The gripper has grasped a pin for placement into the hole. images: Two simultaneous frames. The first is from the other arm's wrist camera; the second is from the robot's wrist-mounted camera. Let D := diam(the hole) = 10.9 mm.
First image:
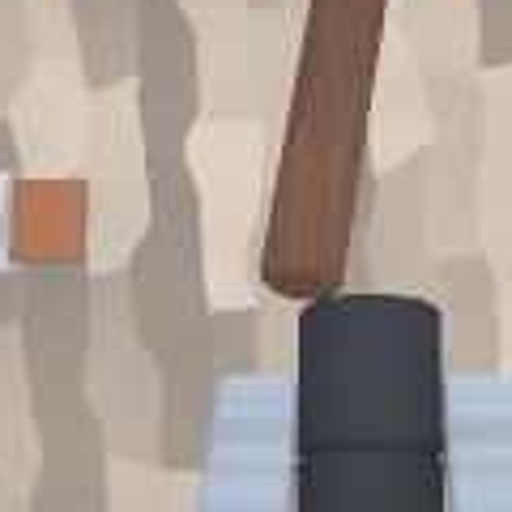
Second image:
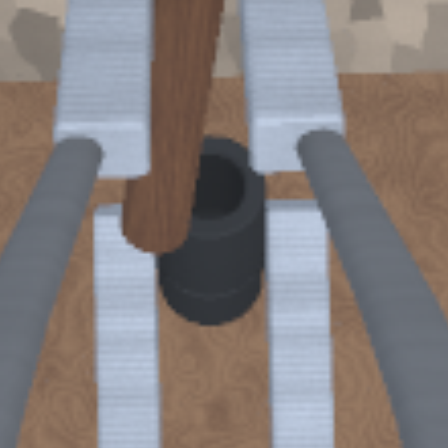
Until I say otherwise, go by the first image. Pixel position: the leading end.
(299, 286)

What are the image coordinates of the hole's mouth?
(370, 311)

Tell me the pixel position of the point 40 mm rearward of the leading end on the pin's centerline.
(346, 15)

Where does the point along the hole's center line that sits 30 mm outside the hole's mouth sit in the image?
(370, 88)

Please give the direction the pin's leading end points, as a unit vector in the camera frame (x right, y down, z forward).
[-0.13, 0.87, -0.48]

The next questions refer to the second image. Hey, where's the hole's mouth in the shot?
(208, 183)

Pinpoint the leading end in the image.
(153, 230)

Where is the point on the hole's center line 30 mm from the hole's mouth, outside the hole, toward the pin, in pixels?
(206, 65)

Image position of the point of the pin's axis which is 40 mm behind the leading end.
(181, 26)

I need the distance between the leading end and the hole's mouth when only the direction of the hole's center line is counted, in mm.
1.0 mm

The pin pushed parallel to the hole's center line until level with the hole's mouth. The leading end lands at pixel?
(154, 233)

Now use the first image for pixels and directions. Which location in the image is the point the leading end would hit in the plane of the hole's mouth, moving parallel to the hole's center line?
(299, 294)

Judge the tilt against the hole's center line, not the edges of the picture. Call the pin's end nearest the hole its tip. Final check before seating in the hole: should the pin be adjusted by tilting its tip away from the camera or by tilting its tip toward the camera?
It should be adjusted by tilting its tip 10.1° away from the camera.

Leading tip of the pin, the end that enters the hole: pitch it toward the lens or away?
Away

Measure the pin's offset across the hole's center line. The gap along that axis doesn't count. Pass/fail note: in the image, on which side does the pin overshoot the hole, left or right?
Left

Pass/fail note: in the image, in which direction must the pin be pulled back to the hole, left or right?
Right

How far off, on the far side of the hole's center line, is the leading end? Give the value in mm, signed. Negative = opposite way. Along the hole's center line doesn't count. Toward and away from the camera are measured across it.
-7.8

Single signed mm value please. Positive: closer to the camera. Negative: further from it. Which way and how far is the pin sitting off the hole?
7.8

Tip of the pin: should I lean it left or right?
Right.

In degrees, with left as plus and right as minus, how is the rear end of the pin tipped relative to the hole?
-7.8°

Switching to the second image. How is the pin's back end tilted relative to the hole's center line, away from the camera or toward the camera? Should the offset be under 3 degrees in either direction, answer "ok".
away

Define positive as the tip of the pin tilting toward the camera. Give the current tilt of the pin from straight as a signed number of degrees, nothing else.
10.1
